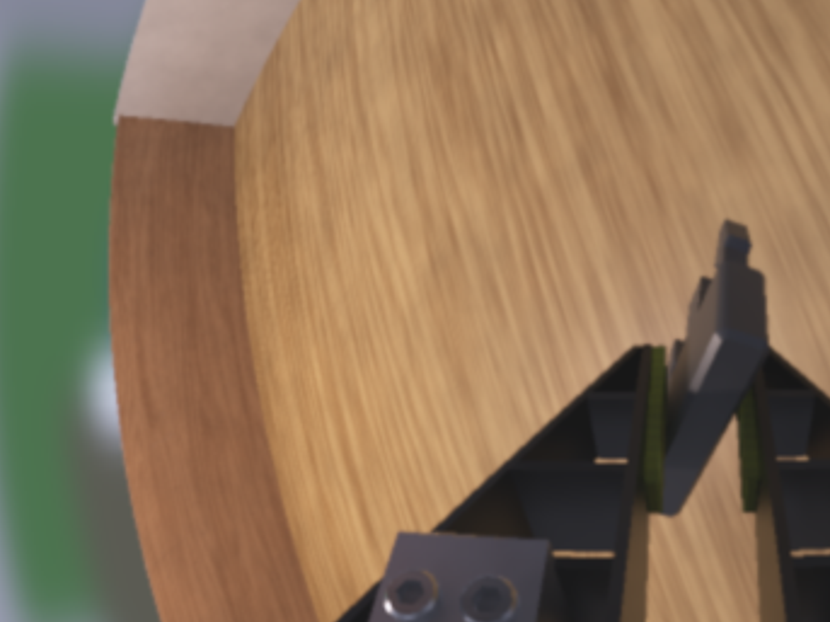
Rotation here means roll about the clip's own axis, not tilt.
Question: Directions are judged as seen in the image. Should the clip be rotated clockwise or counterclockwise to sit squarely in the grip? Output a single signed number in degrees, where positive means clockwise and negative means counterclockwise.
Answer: -20
